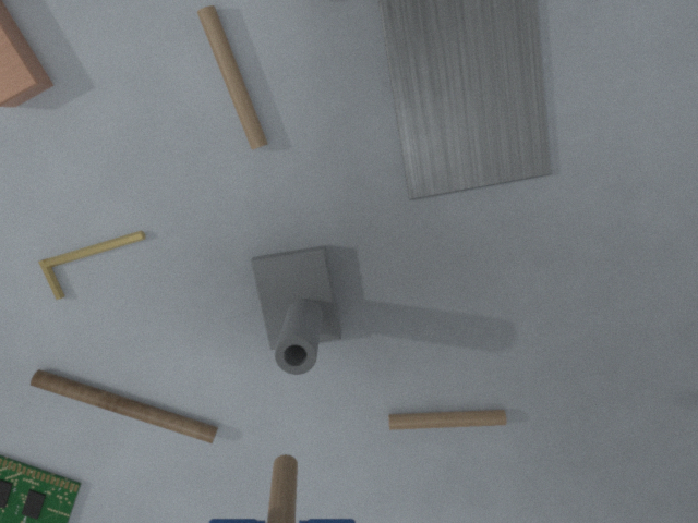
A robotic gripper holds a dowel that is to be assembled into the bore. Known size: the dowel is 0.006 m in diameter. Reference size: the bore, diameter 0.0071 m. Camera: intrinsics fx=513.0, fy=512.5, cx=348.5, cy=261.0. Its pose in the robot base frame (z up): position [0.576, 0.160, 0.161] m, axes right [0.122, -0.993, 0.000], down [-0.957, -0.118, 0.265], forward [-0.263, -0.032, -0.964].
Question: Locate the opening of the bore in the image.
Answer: x=295, y=356
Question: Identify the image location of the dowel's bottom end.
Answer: x=285, y=464
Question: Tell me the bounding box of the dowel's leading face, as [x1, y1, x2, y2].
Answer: [273, 454, 297, 474]
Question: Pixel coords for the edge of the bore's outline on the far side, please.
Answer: x=293, y=366
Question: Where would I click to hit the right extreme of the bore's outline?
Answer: x=307, y=358
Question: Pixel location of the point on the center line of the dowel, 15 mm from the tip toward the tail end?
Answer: x=281, y=513
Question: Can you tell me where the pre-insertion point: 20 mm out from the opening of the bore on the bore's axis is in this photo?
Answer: x=288, y=389
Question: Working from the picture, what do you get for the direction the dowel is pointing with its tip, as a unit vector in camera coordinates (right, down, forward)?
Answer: [-0.06, -0.34, 0.94]
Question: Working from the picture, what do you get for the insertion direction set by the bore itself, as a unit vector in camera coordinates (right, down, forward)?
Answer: [0.00, -0.26, 0.96]
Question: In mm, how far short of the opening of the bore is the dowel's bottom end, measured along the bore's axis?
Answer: 33.8 mm
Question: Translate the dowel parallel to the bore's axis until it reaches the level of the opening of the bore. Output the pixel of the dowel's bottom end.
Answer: x=298, y=394
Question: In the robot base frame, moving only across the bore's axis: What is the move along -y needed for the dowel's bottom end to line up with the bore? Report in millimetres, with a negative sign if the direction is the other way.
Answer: -2.1
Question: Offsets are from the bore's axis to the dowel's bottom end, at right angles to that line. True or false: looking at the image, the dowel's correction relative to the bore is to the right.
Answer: False
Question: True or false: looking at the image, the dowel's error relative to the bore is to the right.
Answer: True
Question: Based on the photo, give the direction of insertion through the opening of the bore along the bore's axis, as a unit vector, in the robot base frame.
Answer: [0.00, 0.00, -1.00]
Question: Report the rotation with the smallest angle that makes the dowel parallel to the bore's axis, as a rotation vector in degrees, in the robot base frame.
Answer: [-4, 4, 0]
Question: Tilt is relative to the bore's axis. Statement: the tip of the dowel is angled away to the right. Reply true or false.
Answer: false
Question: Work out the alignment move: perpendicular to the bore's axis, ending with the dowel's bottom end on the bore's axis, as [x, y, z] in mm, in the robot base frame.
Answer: [12.7, 2.1, 0.0]
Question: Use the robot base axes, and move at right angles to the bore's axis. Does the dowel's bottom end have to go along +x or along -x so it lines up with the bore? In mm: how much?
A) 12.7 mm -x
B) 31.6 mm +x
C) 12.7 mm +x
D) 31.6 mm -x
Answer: C
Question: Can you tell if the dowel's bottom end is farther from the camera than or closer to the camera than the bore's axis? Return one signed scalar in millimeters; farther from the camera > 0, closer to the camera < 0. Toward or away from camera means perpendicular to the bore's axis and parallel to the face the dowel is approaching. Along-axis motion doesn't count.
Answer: 12.4
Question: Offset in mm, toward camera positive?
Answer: -12.4 mm
